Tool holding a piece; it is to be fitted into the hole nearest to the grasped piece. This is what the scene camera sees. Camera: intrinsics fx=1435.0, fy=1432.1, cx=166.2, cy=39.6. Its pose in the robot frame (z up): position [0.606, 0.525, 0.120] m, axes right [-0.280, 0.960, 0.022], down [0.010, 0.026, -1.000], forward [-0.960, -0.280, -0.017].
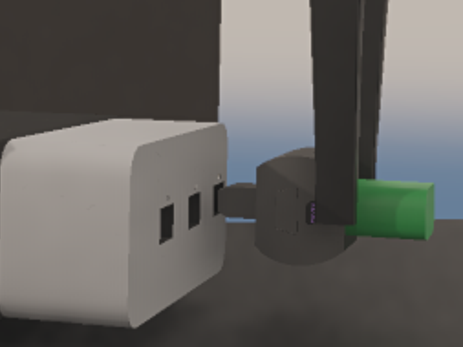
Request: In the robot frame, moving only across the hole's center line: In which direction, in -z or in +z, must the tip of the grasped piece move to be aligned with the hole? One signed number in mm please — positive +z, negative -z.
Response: 0.0
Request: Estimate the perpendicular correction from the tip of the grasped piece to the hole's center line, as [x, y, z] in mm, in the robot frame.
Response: [0.0, 0.0, 0.0]
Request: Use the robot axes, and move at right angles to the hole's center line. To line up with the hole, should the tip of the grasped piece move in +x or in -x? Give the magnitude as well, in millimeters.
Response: Hard to tell from this view: somewhere between 8.0 mm -x and 5.0 mm +x. A closer look or another angle would help.
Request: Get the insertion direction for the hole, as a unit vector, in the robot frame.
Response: [0.00, -1.00, 0.00]
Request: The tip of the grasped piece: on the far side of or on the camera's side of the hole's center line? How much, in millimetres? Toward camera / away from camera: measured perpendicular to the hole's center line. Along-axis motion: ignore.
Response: Hard to tell from this view: probably between 6.0 mm to the camera's side and 8.0 mm to the far side. A closer look or another angle would help.
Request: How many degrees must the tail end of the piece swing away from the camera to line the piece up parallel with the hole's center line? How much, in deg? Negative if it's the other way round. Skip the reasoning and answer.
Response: 0.0
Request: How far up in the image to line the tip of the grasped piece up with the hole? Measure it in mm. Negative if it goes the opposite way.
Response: 0.0
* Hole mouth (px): (218, 198)
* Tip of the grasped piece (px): (221, 199)
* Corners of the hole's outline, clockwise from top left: (213, 185), (224, 181), (223, 211), (212, 217)
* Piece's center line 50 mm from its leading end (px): (336, 205)
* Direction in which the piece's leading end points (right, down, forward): [-0.96, -0.03, 0.28]
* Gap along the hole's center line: 1.3 mm
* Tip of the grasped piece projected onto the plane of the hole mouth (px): (218, 198)
